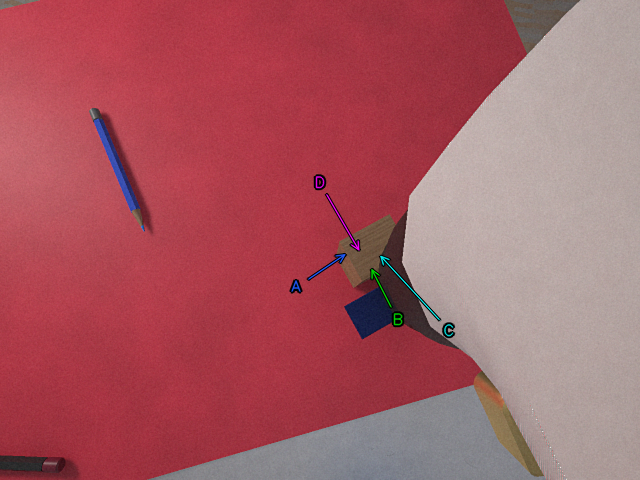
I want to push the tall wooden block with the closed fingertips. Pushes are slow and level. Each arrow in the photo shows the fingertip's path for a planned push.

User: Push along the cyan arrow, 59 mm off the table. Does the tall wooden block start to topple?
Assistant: Yes
